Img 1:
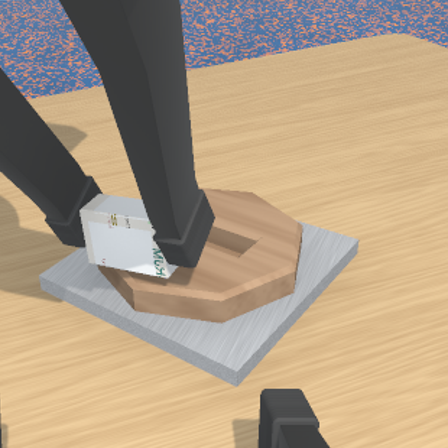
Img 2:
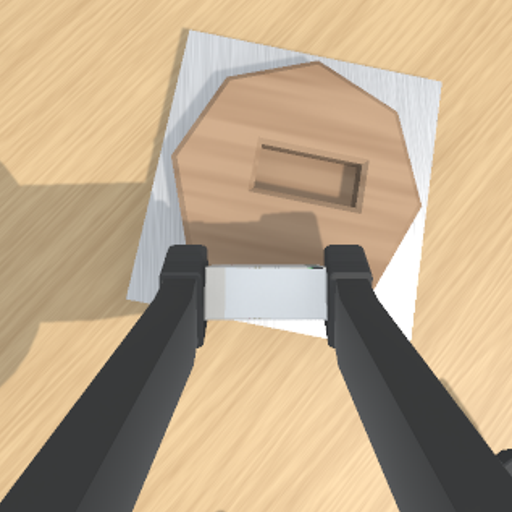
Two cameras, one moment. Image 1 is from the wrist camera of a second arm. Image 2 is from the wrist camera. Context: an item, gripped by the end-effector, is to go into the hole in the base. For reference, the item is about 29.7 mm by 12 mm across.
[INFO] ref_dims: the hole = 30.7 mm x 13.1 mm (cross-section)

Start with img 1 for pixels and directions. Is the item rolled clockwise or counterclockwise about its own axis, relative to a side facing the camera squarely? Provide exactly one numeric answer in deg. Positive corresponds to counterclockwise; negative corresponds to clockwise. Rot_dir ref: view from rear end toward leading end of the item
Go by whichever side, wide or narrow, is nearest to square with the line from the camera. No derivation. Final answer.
-33
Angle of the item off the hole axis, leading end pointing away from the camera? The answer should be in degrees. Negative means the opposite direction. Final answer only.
-3
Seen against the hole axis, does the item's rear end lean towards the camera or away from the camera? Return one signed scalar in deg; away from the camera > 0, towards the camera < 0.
3
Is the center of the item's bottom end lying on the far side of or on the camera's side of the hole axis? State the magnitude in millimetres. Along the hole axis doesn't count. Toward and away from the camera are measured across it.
21.8 mm to the camera's side
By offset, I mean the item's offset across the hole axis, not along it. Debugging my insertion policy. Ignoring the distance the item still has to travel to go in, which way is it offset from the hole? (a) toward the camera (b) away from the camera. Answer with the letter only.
a
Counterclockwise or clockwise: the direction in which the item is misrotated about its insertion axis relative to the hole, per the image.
counterclockwise
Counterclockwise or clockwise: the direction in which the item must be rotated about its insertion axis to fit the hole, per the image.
clockwise
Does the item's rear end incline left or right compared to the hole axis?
left
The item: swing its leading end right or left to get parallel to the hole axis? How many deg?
3° left
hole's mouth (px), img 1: (210, 232)
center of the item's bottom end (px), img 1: (136, 261)
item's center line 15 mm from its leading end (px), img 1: (130, 222)
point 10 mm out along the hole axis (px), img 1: (209, 208)
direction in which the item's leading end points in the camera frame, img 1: [0.13, 0.87, 0.47]
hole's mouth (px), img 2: (309, 175)
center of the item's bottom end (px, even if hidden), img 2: (265, 288)
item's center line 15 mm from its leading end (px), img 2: (265, 291)
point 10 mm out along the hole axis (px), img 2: (314, 171)
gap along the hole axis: 3.7 mm
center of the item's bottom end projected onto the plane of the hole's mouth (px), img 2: (264, 287)
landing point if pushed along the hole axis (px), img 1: (137, 270)
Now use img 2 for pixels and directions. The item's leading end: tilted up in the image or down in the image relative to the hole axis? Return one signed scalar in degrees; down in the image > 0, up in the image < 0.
1
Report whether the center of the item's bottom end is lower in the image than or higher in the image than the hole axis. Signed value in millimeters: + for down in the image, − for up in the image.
31.2
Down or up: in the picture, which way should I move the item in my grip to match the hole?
up
